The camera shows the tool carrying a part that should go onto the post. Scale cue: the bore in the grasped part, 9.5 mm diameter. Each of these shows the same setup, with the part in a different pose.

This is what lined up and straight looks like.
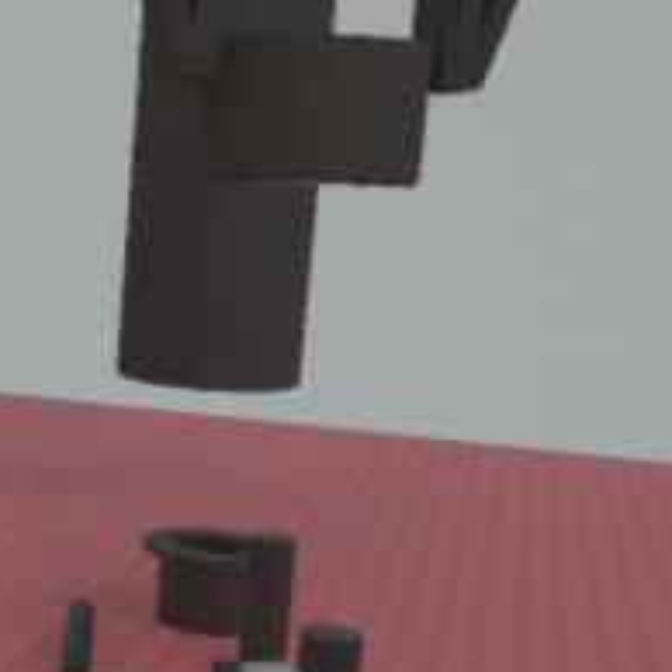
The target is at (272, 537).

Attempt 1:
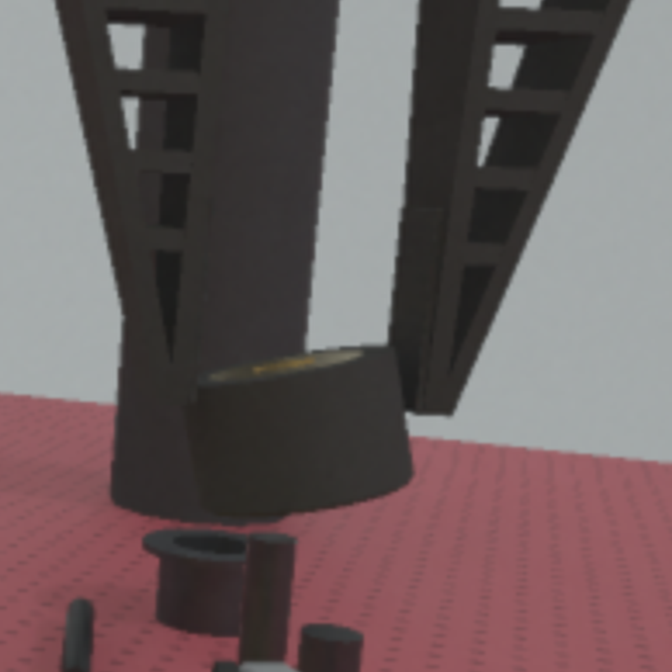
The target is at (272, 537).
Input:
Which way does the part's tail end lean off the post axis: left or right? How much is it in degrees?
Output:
Left, 14 deg
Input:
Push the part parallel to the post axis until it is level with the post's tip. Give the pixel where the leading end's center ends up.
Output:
(301, 538)

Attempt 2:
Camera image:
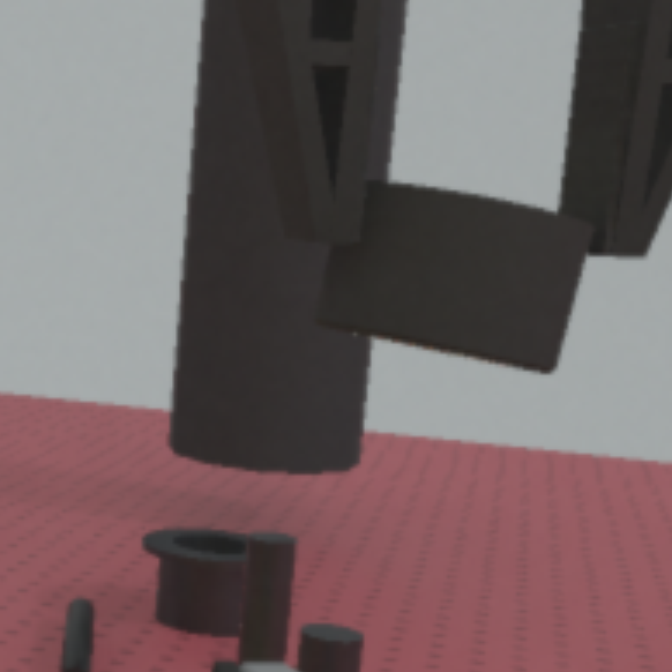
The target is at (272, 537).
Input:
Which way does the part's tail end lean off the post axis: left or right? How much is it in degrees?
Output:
Right, 8 deg
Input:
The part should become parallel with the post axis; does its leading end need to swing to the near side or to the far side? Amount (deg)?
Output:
Far side, 5 deg
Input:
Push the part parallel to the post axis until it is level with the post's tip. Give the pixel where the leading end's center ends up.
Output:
(406, 575)

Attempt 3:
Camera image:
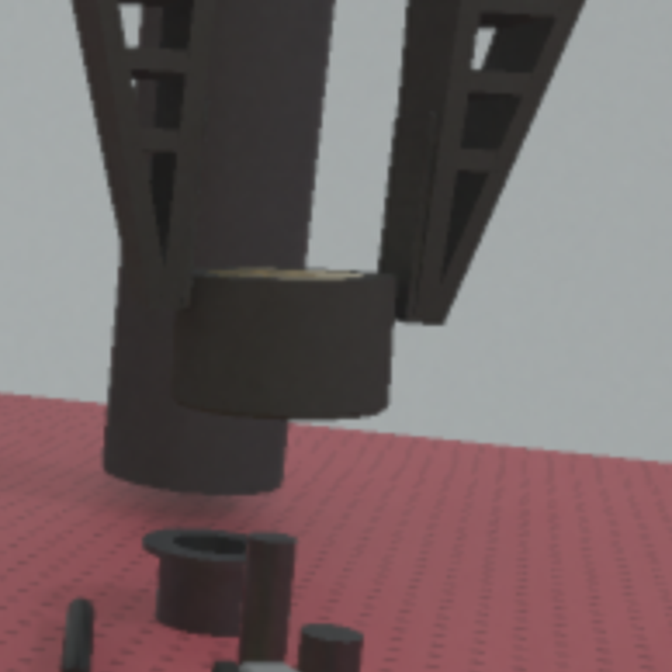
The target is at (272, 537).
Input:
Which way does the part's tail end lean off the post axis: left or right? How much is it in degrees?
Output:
Left, 2 deg
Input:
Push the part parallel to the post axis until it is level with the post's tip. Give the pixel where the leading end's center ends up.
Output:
(266, 534)

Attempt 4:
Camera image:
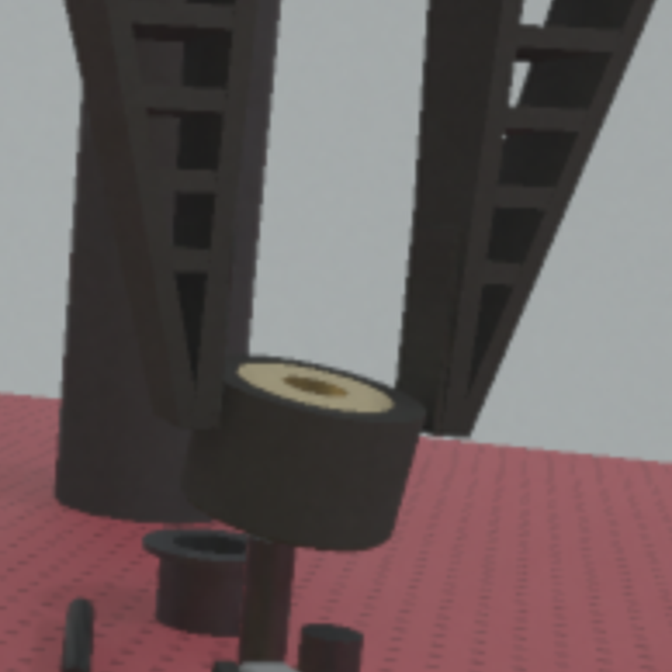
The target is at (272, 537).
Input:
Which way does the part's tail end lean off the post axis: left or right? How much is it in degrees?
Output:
Right, 8 deg
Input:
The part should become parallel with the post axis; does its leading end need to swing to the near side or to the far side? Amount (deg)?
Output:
Near side, 6 deg
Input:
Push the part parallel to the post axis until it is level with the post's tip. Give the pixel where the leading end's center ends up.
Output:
(280, 539)

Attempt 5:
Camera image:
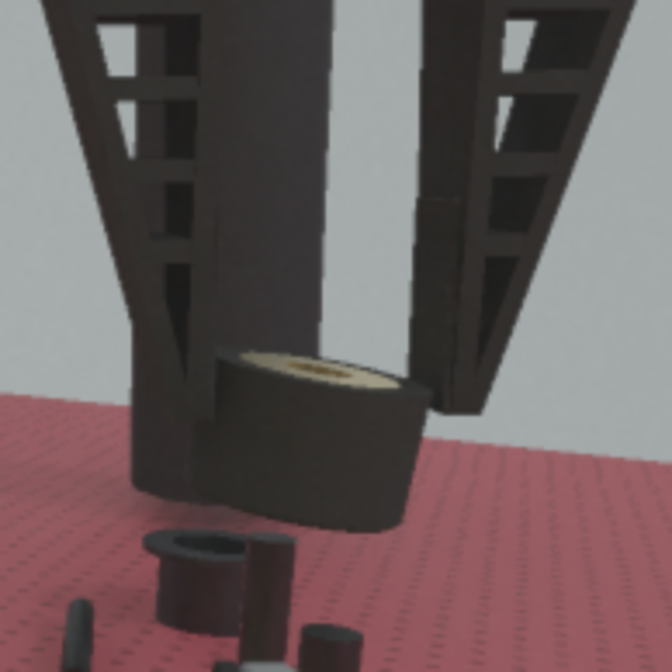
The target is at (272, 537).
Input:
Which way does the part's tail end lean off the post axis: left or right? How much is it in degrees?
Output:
Right, 7 deg
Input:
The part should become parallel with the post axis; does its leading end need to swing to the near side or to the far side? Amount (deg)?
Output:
Near side, 1 deg
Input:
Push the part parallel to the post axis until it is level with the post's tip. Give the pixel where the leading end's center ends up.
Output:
(285, 548)

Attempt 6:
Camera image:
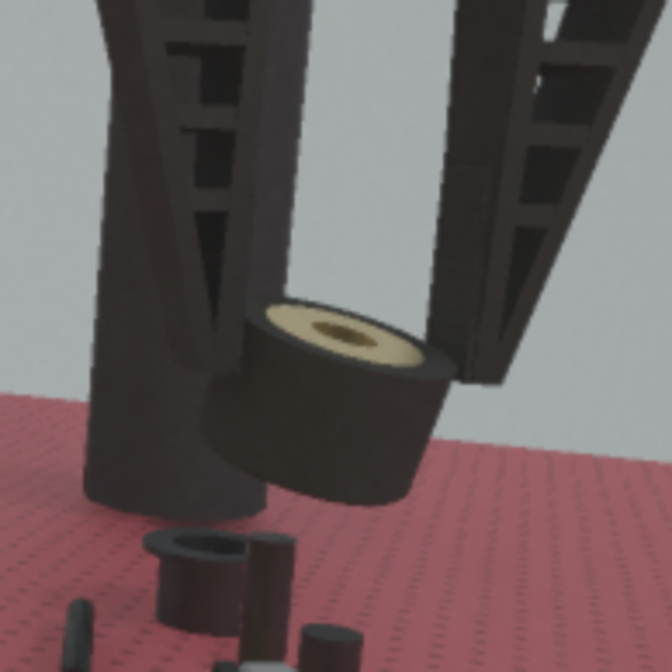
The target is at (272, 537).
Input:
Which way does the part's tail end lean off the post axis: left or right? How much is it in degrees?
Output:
Right, 13 deg
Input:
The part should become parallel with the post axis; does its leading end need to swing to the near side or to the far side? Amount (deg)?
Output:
Near side, 9 deg
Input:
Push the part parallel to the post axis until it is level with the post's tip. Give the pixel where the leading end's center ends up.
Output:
(291, 546)

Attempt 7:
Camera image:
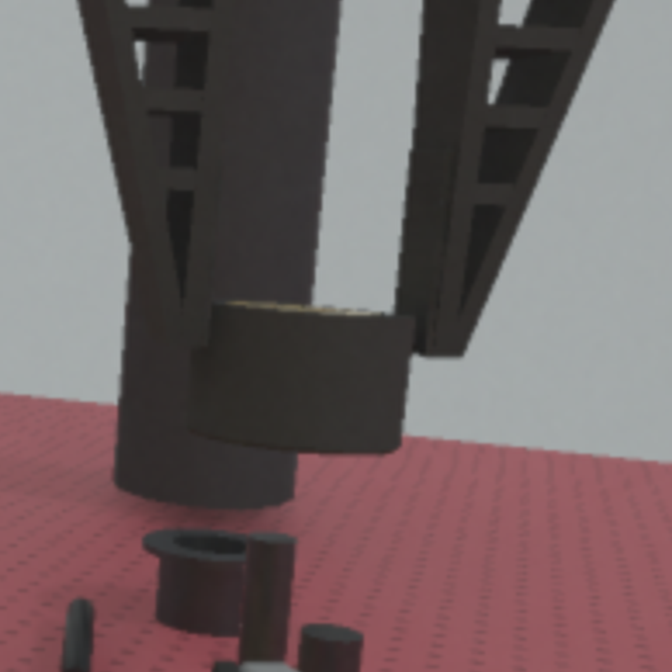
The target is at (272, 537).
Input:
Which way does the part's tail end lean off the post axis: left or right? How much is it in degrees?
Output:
Right, 1 deg
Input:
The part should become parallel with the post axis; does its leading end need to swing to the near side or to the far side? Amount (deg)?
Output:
Far side, 2 deg
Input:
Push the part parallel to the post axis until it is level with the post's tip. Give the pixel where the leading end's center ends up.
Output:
(280, 536)
